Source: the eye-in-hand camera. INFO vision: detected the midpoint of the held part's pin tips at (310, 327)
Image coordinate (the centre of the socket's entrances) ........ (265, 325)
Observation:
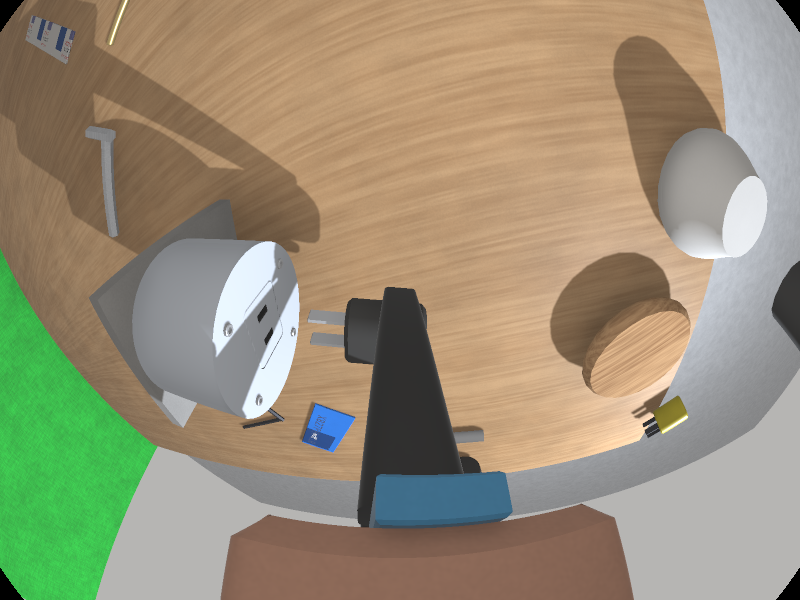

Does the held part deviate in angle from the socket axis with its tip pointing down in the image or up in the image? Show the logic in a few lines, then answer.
Tip at (310, 327)
20 mm back along its center line: (357, 331)
If it were straight, that would be at (356, 333)
The difference has a component of 2.3 px up in the image
At about 2.44 px/mm, that's 2.3 / 2.44 = 0.9 mm
Its rear end leans asin(0.9 / 20) = 3° that way, so its tip points down in the image
Answer: down
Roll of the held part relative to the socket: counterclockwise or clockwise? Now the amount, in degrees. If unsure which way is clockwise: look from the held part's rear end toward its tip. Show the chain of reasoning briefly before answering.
Across its tip, its midline runs from (308, 314) to (311, 339)
Matched to the socket, that would run from (308, 314) to (311, 339)
So it's rolled about 0°
Answer: 0°
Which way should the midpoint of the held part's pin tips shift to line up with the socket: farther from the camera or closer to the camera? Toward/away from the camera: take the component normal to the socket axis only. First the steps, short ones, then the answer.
Tip at (310, 327), socket at (265, 325)
Gap along the axis ≈ 18.4 mm
Pushed straight in, it lands at (271, 321)
Its miss has a component of 5.2 px farther from the camera
Scale that way ≈ 1.04 px/mm
Offset = 5.2 / 1.04 = 5.0 mm
Answer: closer
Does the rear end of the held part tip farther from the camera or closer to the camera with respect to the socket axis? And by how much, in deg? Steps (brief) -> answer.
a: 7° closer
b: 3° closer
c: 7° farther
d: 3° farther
If it were straight, the held part would be seen about 71° from end-on
It's seen about 78° from end-on
Its rear end leans 78 - 71 = 7° farther from the camera, so its tip points closer to the camera
Answer: c
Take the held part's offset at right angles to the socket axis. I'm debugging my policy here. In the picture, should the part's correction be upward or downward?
Downward
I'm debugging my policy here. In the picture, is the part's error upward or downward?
Upward
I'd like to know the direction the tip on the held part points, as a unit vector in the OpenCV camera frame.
[-0.99, -0.08, -0.08]
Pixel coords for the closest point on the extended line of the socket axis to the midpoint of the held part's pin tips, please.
(305, 331)
